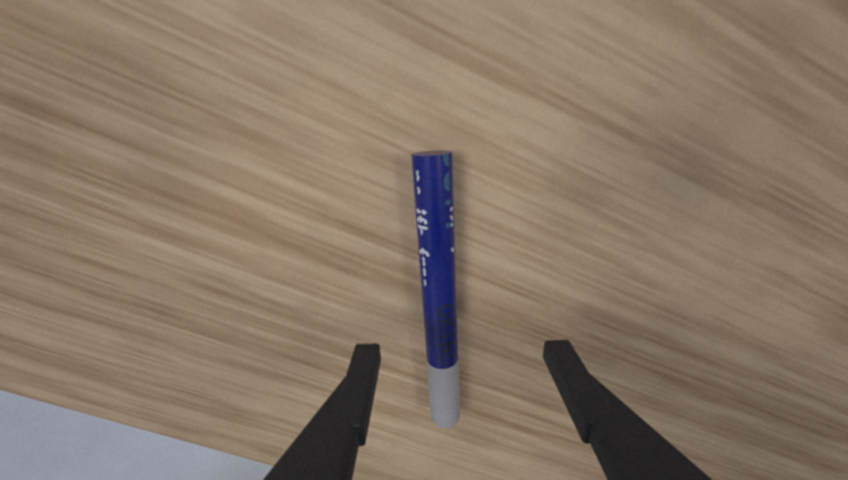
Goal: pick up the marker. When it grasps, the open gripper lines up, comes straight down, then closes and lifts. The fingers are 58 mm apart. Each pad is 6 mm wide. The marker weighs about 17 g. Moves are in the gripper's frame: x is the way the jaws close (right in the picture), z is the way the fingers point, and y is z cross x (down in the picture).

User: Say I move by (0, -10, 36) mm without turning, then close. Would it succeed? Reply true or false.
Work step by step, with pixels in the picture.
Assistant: Open fingertips: (390, 278) and (518, 275)
Their height above the table: 7 mm
Way in: clear.
The fingers overlap it by 9 mm from their tips.
Width at the pads: 16 mm
Once gripped, the pads press on it head-on.
Weight: about 17 g
Center of mass: (439, 307), 15 mm horizontally from the middle of where it's gripped
The pads can hold that.
Answer: true

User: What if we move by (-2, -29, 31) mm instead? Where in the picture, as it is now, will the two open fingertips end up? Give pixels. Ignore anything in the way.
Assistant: (381, 244) and (520, 240)
